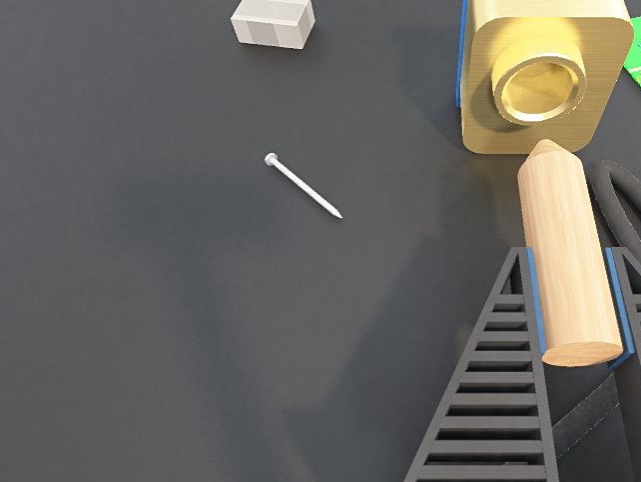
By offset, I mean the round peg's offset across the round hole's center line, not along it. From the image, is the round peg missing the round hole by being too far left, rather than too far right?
Yes
